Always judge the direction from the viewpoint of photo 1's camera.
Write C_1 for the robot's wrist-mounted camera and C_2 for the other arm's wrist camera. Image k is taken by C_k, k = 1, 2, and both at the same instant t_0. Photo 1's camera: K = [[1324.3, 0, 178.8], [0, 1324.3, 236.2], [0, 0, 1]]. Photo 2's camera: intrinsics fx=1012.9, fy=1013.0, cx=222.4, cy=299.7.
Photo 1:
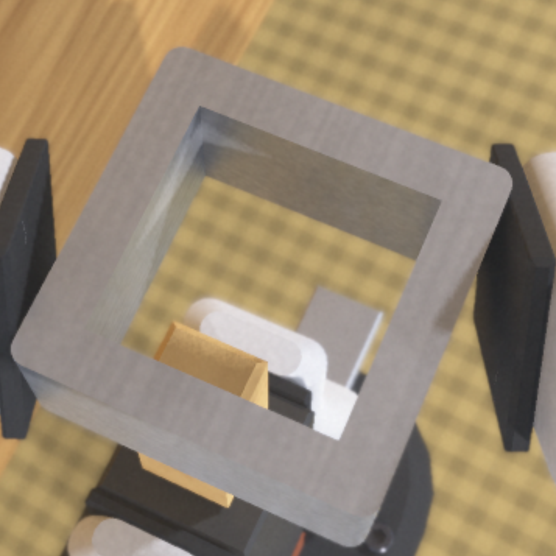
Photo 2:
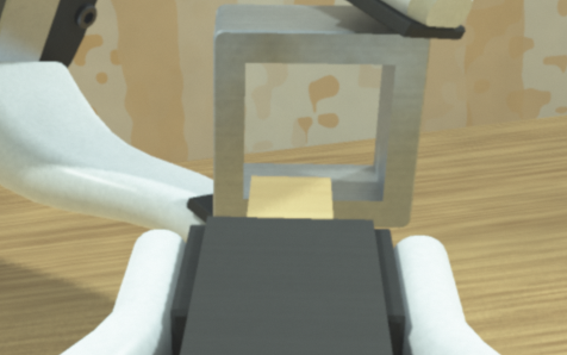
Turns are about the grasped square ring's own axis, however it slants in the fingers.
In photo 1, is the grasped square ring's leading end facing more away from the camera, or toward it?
away
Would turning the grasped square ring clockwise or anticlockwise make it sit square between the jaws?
anticlockwise
